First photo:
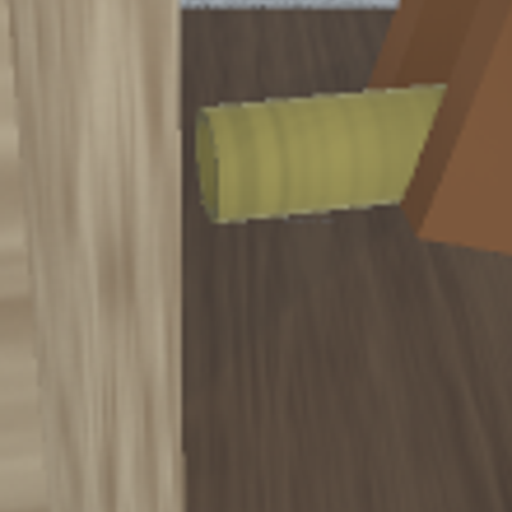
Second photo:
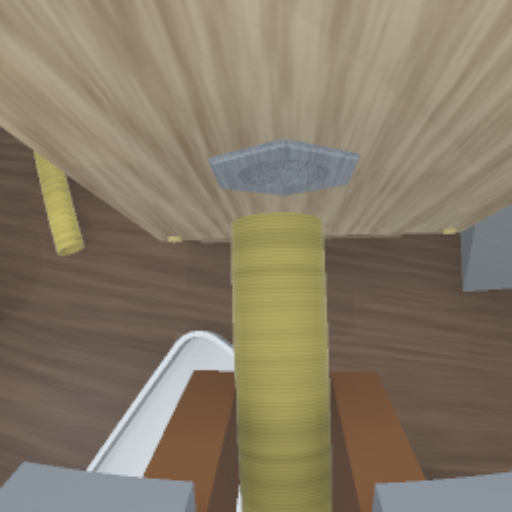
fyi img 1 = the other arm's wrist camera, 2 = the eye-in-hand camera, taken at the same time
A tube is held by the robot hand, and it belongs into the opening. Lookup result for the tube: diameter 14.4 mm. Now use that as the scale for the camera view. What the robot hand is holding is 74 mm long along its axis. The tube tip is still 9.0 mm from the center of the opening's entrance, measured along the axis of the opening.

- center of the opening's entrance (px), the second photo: [284, 175]
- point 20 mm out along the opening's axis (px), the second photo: [288, 295]
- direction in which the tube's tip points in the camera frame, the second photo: [-0.03, -0.99, 0.11]
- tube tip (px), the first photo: [207, 165]
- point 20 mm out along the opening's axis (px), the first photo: [290, 173]
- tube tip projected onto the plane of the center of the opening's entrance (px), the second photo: [275, 169]
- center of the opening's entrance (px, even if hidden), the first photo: [134, 190]
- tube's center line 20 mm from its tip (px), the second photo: [281, 353]
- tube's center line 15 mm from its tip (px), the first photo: [324, 153]
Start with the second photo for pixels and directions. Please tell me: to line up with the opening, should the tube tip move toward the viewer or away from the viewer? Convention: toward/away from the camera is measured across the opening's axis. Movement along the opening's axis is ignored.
away
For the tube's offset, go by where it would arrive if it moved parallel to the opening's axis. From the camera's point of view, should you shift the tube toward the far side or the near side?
The far side
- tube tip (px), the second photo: [277, 223]
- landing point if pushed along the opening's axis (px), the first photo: [135, 173]
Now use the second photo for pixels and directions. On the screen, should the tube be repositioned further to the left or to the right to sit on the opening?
It should be repositioned further to the right.
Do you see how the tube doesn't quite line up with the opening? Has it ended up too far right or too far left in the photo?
It's ended up too far left.
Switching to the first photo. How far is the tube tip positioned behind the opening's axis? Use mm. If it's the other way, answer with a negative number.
-2.9
